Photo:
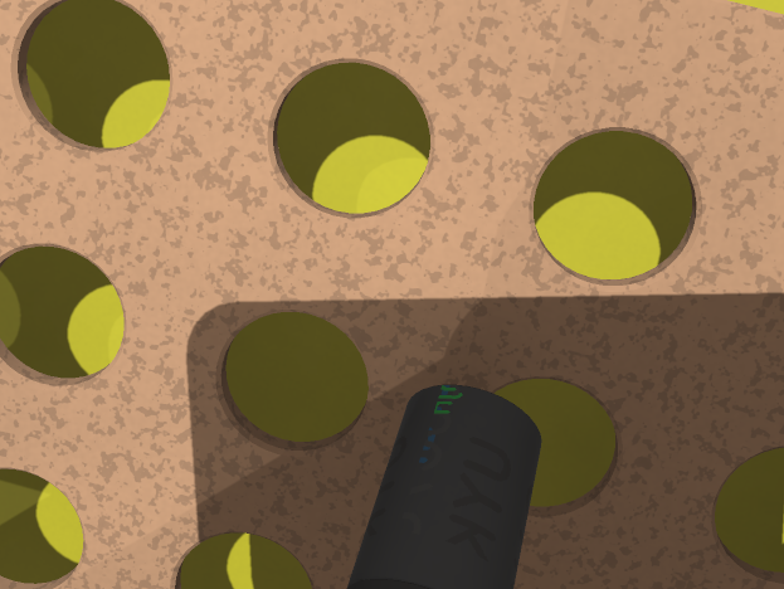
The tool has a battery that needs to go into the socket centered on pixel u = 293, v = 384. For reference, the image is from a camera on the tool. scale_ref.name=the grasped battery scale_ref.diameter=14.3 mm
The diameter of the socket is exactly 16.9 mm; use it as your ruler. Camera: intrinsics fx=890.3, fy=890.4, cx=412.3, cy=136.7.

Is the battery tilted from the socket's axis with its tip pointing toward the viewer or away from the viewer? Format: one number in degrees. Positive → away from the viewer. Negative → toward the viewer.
-31
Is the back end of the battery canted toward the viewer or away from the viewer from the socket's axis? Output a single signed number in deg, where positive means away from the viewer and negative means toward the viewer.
31
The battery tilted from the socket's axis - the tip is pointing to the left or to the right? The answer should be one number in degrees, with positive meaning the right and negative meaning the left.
5
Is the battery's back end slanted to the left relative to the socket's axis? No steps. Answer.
yes
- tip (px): [473, 424]
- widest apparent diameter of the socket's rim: 150 px
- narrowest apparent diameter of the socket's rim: 136 px
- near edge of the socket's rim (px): [308, 316]
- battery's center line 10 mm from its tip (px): [449, 515]
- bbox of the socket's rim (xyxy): [220, 314, 367, 452]
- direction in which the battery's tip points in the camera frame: [0.28, -0.64, 0.72]
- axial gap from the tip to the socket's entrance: 6.6 mm
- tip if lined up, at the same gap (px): [280, 413]
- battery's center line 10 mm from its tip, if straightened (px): [471, 478]
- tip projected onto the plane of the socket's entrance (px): [474, 393]
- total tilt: 32 degrees
